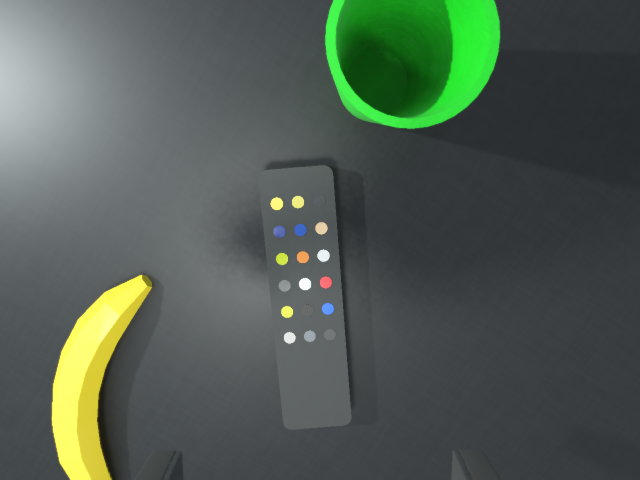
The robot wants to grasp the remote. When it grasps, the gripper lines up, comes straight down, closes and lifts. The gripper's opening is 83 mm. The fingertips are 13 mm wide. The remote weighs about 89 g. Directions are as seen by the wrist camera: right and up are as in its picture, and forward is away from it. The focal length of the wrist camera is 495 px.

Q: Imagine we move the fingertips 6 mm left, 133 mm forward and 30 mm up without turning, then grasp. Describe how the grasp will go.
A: The fingers miss it, and close on air.
